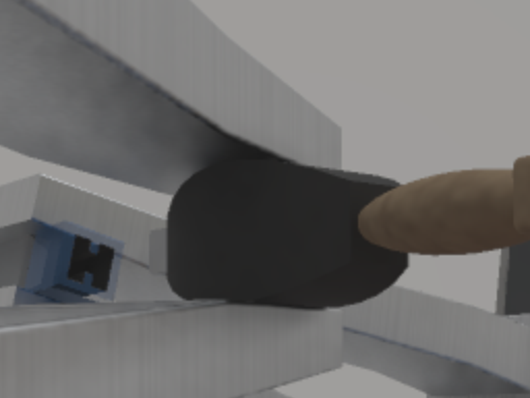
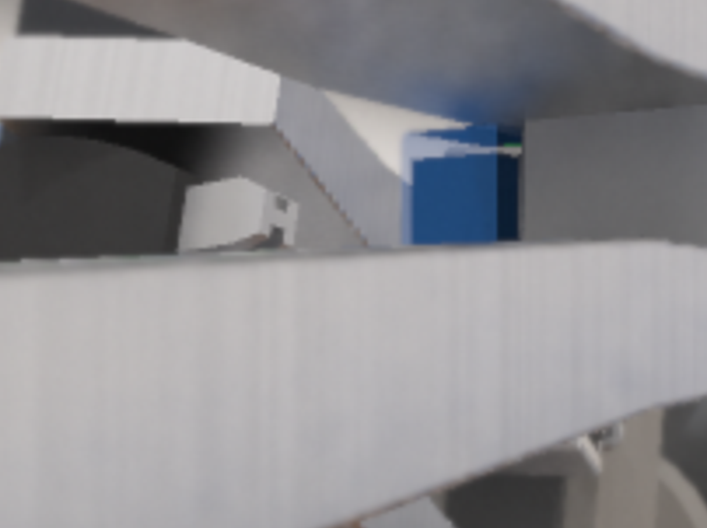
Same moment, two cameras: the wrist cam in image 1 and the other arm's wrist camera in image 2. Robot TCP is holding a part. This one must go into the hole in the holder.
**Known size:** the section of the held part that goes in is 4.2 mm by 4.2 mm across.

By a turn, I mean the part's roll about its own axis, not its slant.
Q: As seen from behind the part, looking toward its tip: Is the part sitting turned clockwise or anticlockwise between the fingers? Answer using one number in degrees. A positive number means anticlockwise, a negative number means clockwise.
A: 0
